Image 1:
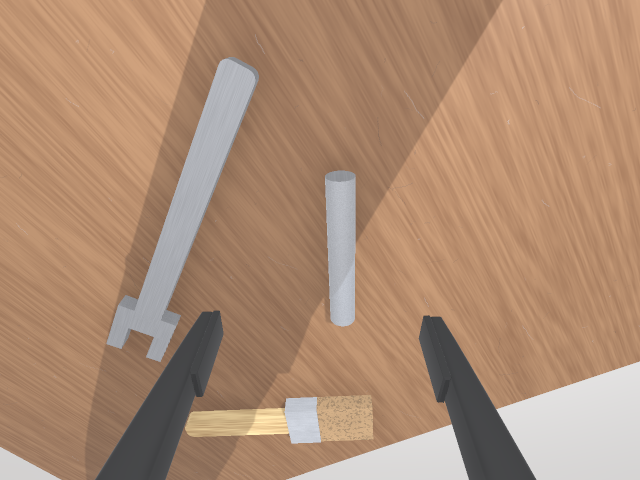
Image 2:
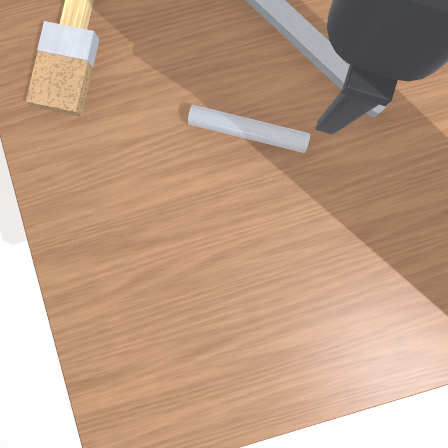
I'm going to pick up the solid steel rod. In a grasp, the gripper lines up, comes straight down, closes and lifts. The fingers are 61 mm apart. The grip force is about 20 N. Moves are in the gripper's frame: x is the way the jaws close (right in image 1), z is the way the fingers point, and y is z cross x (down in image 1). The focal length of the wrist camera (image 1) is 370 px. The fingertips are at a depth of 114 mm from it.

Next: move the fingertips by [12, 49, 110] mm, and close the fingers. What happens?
It's held firmly, and lifts cleanly.

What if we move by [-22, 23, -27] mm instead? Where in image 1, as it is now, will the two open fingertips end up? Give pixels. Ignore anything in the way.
[128, 452] and [349, 458]

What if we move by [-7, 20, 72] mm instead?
[248, 251] and [370, 254]

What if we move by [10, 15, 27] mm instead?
[270, 302] and [426, 306]

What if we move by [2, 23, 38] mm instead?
[256, 299] and [398, 303]

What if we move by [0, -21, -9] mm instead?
[204, 286] and [440, 291]

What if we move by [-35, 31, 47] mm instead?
[179, 298] and [311, 301]

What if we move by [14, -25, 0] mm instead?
[261, 255] and [484, 260]

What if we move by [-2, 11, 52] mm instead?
[249, 258] and [386, 261]
